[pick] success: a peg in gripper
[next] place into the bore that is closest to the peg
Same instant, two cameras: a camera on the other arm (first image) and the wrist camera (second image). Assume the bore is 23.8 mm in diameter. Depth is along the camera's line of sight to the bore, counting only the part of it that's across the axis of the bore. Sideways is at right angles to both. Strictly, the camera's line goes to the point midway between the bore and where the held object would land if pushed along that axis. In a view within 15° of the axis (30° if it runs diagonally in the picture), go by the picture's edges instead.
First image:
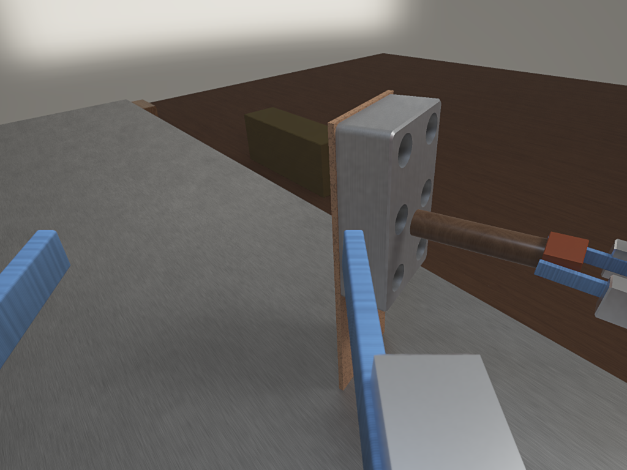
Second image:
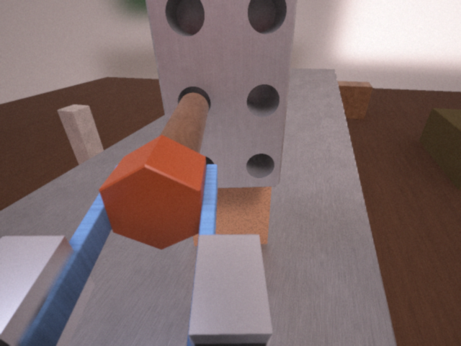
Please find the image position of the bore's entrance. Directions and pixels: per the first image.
[401, 219]
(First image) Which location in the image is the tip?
[415, 222]
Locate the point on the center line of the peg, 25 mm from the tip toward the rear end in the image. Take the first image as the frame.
[449, 230]
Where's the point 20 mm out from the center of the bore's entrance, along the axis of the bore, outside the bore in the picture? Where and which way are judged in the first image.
[427, 226]
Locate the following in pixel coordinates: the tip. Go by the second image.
[194, 107]
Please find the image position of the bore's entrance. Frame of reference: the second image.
[194, 103]
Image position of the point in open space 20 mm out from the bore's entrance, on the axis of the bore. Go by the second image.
[190, 112]
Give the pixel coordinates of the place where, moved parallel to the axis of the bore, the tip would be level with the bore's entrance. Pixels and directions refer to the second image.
[195, 103]
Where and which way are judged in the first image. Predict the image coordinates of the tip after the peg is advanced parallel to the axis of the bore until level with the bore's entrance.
[402, 219]
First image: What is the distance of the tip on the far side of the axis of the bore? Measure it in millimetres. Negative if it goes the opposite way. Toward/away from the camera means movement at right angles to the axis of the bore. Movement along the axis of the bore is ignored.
+0.9
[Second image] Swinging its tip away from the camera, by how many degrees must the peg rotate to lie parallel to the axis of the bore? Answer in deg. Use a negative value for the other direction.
0
